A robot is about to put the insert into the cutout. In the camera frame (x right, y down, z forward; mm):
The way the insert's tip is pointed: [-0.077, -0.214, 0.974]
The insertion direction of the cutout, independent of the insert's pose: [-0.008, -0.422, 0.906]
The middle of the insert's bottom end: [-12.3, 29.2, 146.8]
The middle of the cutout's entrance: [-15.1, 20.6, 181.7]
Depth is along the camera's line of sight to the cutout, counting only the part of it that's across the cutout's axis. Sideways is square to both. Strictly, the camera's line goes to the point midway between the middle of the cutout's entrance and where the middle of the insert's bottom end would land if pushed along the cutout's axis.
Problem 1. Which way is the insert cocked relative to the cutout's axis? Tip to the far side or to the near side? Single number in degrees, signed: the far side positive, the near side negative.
+13

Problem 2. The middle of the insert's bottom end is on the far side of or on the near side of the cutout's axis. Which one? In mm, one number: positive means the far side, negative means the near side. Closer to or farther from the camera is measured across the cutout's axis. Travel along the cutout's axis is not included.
-7.2

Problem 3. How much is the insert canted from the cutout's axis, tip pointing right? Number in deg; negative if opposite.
-2

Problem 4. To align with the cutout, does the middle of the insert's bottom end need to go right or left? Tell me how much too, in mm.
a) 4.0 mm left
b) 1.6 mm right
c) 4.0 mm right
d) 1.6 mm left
d
